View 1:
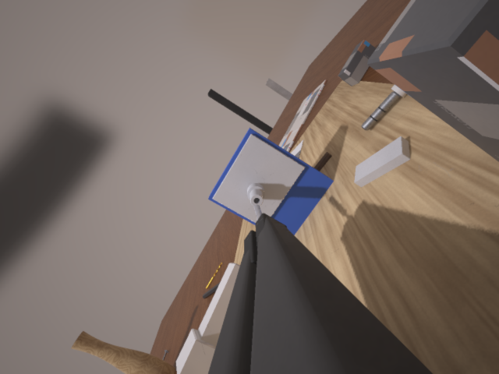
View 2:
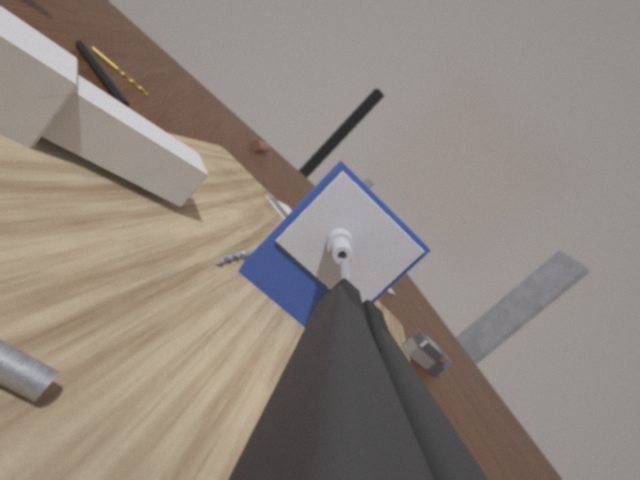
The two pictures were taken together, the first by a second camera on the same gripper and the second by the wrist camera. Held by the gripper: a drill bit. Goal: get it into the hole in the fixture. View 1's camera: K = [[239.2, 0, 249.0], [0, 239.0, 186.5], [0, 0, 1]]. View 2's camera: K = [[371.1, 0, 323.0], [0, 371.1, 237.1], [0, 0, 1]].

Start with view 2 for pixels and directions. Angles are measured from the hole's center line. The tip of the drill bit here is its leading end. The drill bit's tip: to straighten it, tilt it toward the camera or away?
Away, by 4°.
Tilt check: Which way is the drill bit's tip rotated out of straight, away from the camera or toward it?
The tip is rotated 4° toward the camera.
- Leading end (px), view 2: x=344, y=263
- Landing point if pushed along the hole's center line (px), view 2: x=342, y=254
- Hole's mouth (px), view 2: x=342, y=255
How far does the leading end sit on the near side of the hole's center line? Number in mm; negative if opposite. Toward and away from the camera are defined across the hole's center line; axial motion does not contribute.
+1
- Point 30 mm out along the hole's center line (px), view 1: x=258, y=218
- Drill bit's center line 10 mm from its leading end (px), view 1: x=258, y=213
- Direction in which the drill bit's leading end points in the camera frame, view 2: [0.02, -0.35, 0.94]
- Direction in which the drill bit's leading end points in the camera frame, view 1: [-0.09, -0.30, 0.95]
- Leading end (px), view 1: x=256, y=206
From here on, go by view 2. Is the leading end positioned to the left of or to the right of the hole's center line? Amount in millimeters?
0 mm
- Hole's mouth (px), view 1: x=256, y=200
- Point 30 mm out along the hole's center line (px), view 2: x=347, y=281
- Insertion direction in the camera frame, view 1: [-0.01, -0.28, 0.96]
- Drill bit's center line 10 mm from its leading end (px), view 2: x=344, y=274
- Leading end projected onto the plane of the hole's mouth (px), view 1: x=256, y=200
